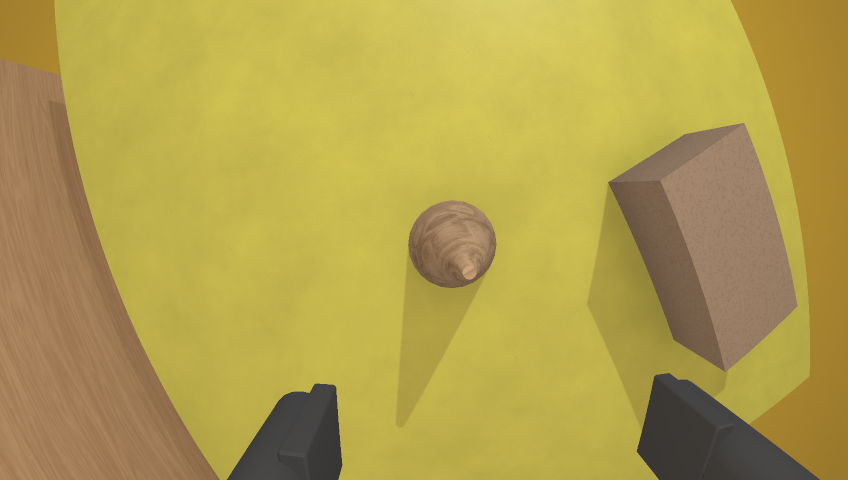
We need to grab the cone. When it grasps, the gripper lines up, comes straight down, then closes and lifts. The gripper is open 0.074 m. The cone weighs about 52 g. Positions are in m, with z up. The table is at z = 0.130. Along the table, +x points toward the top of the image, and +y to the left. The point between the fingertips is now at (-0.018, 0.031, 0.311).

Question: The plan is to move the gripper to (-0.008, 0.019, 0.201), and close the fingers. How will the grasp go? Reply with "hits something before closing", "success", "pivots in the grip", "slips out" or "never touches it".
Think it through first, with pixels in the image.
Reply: Open fingertips: (405, 282) and (558, 282)
Their height above the table: 0.071 m
Way in: clear.
The fingers overlap it by 0.023 m from their tips.
Width at the pads: 0.017 m
Once gripped, the pads press on it about 15° from head-on.
Weight: about 52 g
Center of mass: (456, 250), 0.004 m horizontally from the middle of where it's gripped
The pads can hold that.
Answer: success
